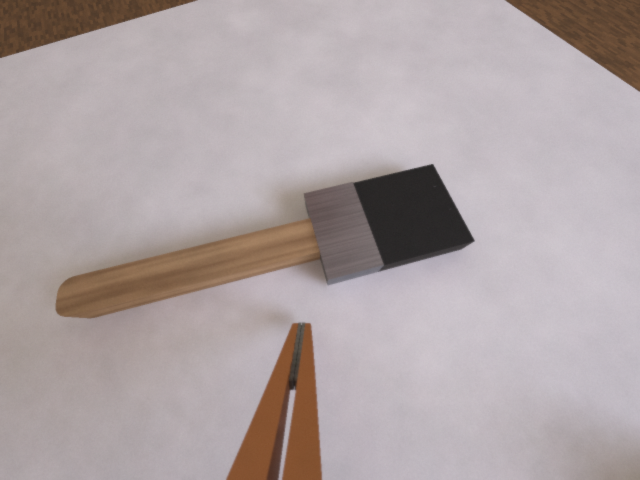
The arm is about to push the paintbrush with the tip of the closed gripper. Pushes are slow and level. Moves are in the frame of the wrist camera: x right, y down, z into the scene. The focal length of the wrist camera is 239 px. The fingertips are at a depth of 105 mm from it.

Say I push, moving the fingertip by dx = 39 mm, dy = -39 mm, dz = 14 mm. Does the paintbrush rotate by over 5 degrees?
Yes
